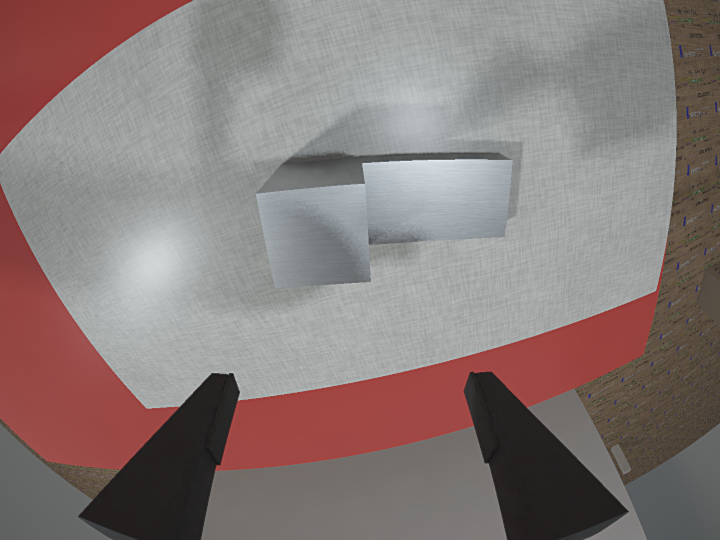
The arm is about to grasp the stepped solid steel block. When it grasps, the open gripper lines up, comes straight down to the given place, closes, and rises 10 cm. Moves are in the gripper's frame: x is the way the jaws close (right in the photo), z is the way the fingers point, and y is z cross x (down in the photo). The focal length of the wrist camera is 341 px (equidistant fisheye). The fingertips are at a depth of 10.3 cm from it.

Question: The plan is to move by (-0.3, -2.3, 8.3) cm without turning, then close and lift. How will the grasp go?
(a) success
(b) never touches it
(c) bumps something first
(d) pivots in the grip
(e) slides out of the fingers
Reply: a

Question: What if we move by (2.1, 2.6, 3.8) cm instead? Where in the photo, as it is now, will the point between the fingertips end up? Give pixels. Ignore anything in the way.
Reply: (398, 358)

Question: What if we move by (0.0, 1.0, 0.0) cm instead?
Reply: (351, 405)

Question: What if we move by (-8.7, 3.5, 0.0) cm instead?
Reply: (152, 423)

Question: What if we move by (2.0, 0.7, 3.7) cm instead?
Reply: (398, 327)
